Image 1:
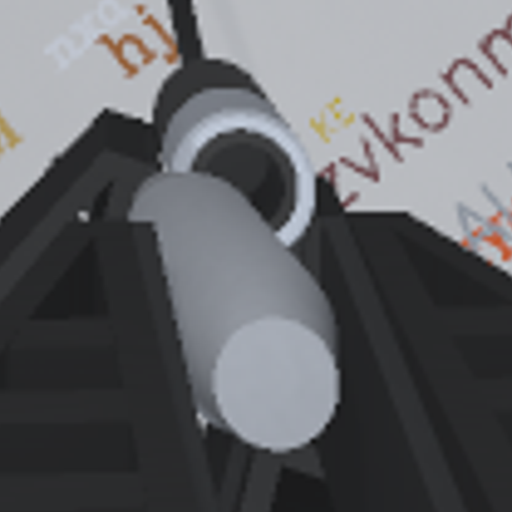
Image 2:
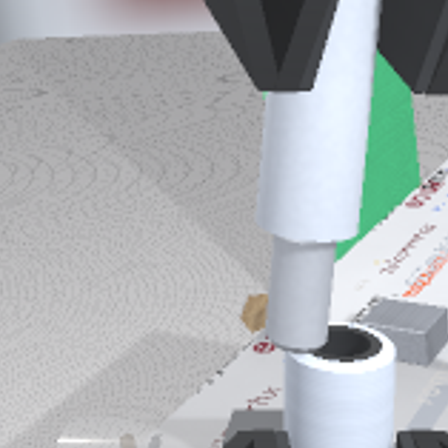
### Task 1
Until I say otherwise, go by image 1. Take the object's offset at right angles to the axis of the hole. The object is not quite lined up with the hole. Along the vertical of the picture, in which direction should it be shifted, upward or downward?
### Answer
Upward

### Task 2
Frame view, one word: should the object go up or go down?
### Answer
up

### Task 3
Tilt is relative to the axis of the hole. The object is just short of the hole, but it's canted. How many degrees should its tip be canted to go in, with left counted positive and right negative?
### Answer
-5°

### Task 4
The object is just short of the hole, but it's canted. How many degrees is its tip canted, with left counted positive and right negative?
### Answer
+5°

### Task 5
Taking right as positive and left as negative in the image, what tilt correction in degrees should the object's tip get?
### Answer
5°

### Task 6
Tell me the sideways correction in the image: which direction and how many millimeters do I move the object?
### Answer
Right, 5.1 mm

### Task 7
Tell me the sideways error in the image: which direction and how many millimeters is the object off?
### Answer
Left, 5.1 mm
